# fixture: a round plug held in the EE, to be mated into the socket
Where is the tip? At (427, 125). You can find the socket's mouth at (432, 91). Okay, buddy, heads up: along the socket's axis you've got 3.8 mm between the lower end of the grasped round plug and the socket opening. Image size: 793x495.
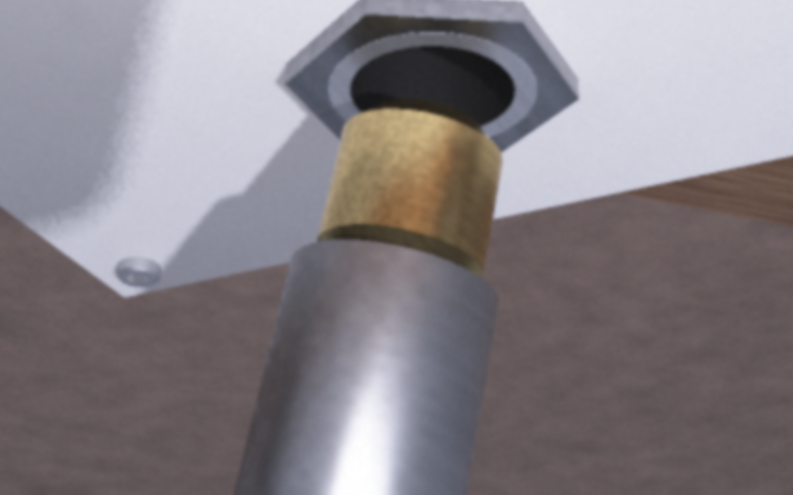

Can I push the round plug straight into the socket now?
No. Swing the round plug's back end 11° to the right and 6° nearer to the camera, pivoting on its tip. Move the round plug 0.7 mm further from the camera. Then slide it straight in.
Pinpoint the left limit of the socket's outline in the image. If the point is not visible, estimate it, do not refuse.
(349, 91)
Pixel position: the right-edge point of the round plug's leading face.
(482, 135)
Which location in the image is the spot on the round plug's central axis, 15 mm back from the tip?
(391, 295)
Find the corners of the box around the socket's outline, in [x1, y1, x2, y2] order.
[350, 45, 515, 134]
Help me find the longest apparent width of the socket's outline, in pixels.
165
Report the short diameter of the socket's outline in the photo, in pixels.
89
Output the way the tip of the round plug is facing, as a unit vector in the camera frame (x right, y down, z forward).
[0.21, -0.83, 0.52]
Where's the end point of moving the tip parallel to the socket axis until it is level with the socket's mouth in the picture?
(427, 87)
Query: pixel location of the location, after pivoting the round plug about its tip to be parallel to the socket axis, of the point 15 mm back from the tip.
(426, 291)
